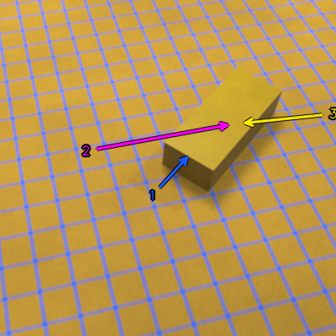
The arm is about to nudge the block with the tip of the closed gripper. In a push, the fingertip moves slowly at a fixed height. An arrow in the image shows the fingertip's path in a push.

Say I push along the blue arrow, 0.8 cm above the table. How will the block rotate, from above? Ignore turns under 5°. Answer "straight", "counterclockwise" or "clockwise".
straight
